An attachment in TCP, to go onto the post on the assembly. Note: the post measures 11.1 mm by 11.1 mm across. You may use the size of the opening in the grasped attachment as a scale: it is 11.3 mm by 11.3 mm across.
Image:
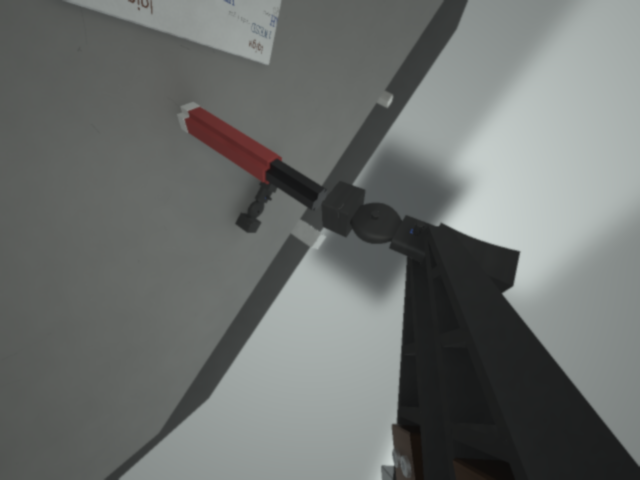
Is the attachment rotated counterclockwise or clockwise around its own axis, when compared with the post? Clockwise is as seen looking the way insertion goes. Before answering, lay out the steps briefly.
Across its leading end, its midline runs from (321, 216) to (339, 193)
Matched to the post, that would run from (321, 214) to (339, 194)
So it's rolled about 8° counterclockwise
Final answer: counterclockwise
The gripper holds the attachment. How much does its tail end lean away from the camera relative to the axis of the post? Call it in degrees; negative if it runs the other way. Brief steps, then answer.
If it were straight, the attachment would be seen about 76° from end-on
It's seen about 69° from end-on
Its tail end leans 76 - 69 = 7° toward the camera, so its leading end points away from the camera
Final answer: -7
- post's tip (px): (319, 200)
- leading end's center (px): (331, 204)
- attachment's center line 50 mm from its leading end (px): (447, 251)
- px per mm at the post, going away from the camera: 0.7
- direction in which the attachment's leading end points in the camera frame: [-0.84, -0.41, 0.36]
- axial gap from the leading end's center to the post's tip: 5.3 mm
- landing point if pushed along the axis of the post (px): (321, 198)
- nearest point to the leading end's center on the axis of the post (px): (329, 206)
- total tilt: 12°
